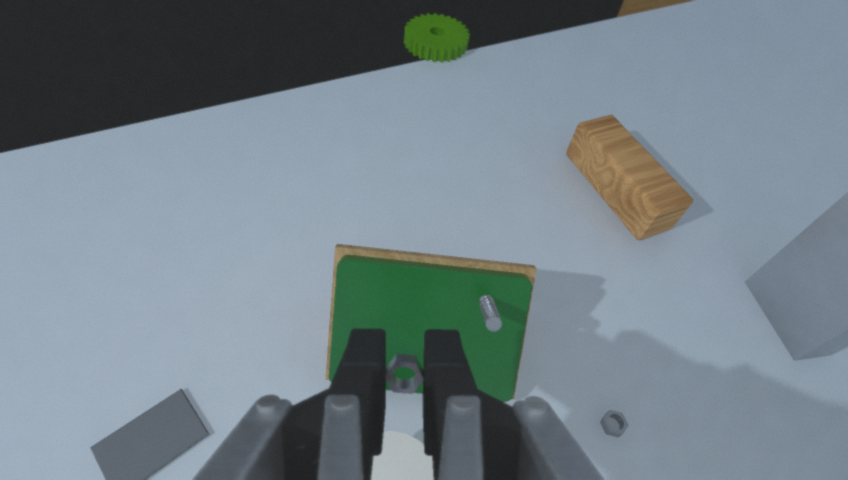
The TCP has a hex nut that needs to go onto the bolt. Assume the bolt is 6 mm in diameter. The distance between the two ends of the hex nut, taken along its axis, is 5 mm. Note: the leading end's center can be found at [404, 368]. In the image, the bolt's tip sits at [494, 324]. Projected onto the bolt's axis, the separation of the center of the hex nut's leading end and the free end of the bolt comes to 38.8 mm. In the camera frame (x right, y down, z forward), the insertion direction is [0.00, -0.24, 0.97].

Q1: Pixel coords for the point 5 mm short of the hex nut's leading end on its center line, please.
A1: [404, 377]

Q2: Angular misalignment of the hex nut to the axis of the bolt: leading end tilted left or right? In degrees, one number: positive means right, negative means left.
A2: 0

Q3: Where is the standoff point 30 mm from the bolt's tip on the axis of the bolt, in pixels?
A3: [507, 363]

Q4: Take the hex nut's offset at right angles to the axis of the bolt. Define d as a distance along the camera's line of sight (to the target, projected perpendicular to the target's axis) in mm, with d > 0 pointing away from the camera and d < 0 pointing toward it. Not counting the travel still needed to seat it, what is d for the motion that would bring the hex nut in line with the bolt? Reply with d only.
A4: 7.3

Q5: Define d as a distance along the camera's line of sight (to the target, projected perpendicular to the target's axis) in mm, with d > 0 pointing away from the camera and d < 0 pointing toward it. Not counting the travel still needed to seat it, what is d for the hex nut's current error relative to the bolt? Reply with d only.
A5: -7.3

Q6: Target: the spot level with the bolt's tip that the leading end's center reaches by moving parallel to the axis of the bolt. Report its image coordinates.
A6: [408, 316]

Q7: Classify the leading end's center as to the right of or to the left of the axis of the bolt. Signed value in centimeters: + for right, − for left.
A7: -3.05

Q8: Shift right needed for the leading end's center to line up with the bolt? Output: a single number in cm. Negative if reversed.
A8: 3.05

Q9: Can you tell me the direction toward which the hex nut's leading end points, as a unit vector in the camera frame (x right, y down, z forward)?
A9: [0.00, -0.24, 0.97]
